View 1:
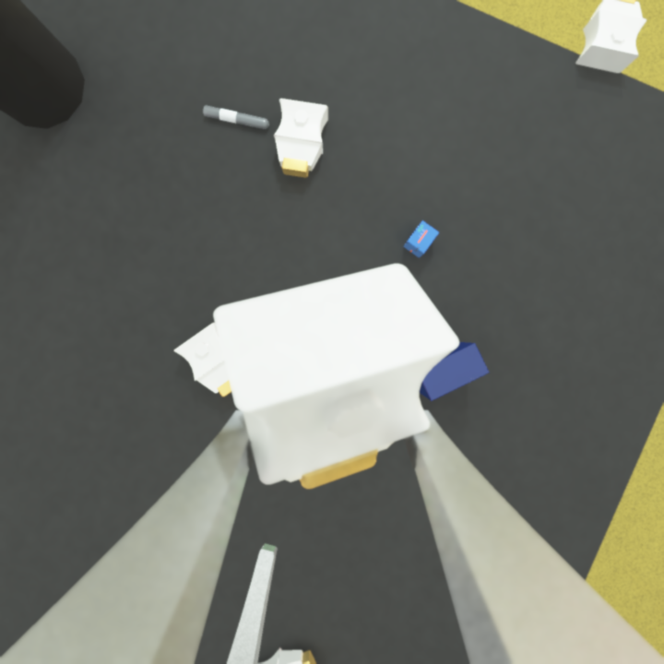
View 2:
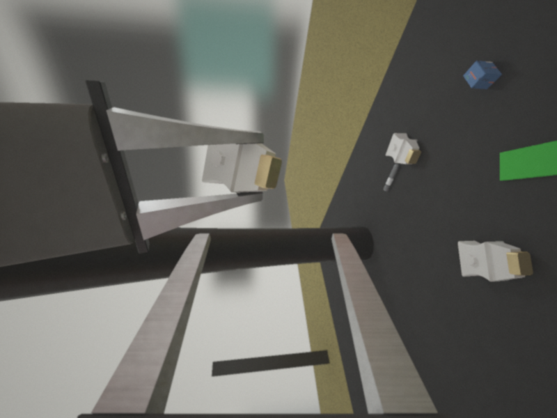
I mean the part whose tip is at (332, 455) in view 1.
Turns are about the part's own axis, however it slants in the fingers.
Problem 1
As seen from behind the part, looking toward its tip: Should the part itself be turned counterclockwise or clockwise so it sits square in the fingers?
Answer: clockwise
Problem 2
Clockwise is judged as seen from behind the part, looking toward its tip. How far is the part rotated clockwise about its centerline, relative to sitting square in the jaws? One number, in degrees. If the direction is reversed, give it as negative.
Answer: -19.9
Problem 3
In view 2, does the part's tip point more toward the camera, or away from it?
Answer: toward
